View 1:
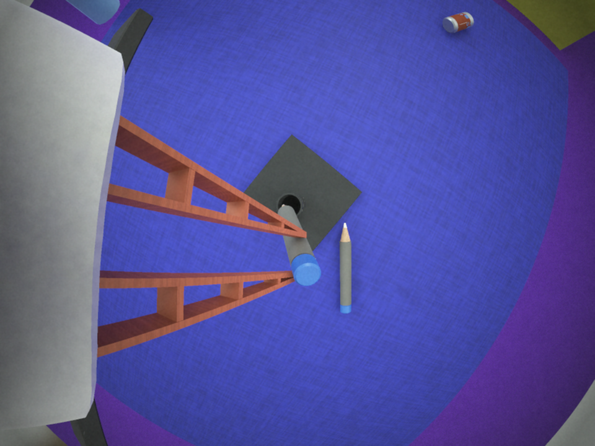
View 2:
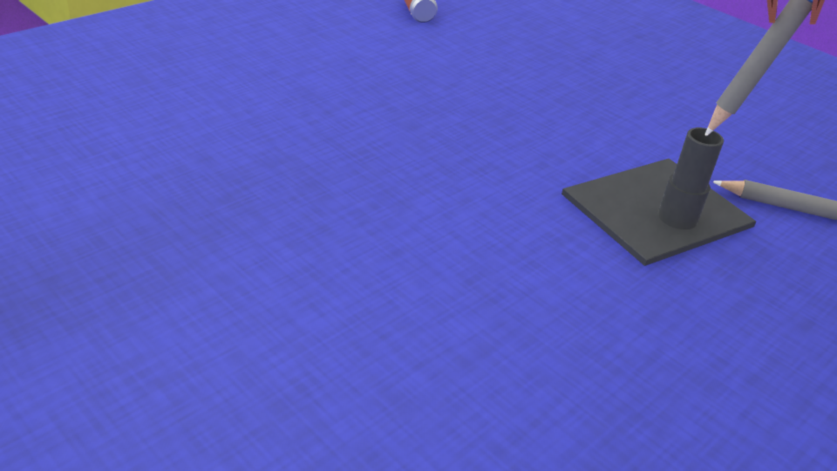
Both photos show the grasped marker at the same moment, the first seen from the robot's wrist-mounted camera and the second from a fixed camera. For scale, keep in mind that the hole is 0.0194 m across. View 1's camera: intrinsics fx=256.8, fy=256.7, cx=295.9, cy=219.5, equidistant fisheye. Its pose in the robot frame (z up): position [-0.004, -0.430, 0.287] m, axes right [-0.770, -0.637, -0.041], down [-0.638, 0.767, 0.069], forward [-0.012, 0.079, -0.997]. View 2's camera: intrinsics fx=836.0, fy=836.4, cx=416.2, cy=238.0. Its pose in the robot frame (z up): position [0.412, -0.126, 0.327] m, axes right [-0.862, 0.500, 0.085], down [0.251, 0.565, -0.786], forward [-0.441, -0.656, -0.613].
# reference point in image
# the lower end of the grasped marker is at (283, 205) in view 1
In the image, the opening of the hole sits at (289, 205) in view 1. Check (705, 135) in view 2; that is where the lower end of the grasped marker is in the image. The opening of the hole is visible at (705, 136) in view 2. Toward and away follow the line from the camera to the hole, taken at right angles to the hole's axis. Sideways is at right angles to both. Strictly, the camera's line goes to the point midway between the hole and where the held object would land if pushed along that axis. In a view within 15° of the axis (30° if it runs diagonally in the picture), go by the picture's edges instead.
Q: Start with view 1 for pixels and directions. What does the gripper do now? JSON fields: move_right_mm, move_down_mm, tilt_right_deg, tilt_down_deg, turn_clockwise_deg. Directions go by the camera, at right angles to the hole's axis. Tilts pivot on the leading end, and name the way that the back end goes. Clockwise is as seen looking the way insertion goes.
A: {"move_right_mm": 4.7, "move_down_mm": 0.5, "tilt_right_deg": -11, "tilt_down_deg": -17, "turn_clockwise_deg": 0}
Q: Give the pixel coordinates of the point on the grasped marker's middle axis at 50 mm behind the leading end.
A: (291, 229)
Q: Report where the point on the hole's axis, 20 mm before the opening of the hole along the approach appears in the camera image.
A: (287, 206)
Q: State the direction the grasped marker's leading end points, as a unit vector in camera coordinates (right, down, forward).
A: [-0.15, -0.36, 0.92]
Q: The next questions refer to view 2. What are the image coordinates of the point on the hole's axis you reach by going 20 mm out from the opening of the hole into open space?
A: (715, 108)
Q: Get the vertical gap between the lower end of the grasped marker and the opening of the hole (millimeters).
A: 3.2 mm
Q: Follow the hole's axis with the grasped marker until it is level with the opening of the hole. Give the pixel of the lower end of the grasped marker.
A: (704, 139)
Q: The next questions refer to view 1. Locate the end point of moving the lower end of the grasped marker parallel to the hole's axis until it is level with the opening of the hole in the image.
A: (283, 205)
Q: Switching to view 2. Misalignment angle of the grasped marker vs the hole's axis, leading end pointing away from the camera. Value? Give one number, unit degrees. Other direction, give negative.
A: -13
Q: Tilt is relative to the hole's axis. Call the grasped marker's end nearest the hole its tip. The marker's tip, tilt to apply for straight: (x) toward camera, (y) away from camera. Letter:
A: y
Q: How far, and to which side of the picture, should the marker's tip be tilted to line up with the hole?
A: 17° to the right
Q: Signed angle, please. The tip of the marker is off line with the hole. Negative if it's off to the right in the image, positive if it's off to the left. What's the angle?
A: 17°
